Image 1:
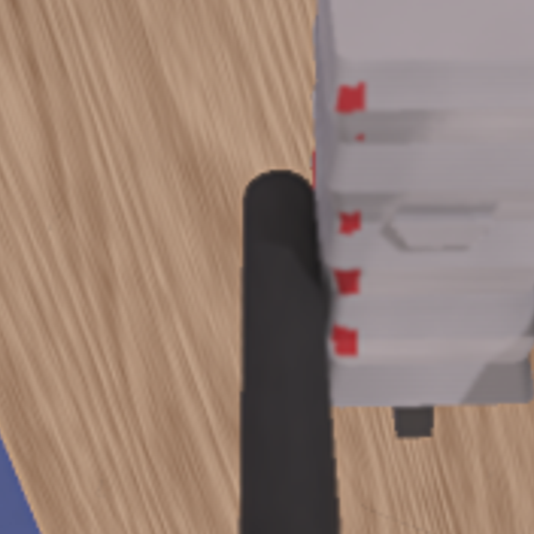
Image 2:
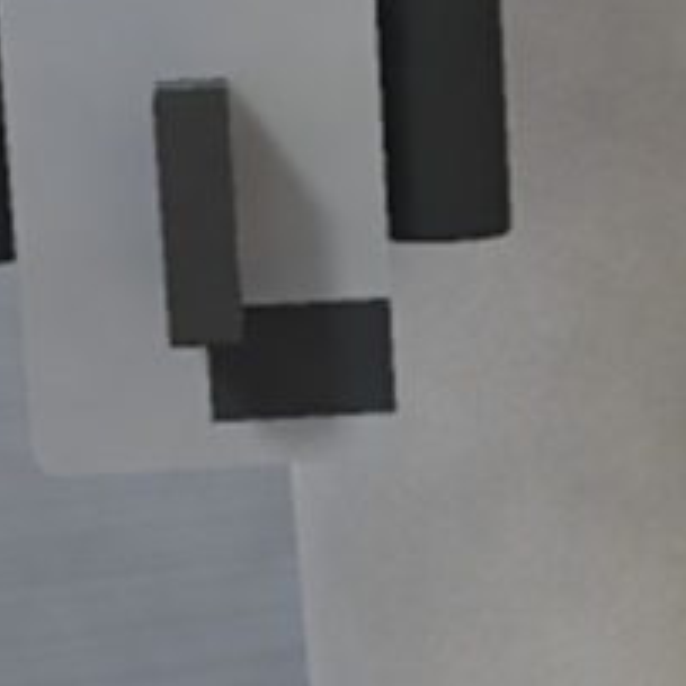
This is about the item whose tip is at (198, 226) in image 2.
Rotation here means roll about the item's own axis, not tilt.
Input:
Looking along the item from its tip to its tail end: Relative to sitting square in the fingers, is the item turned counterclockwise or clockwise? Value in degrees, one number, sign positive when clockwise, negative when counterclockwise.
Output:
0
